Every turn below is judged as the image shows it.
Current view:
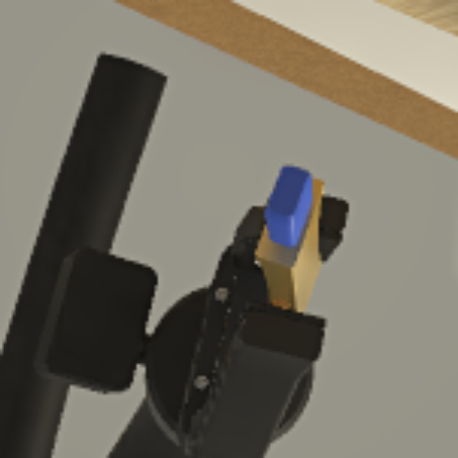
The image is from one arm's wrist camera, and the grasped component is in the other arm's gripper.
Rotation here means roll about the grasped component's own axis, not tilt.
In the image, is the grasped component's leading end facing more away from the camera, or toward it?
toward
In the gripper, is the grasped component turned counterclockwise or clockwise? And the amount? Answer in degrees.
clockwise, 8°
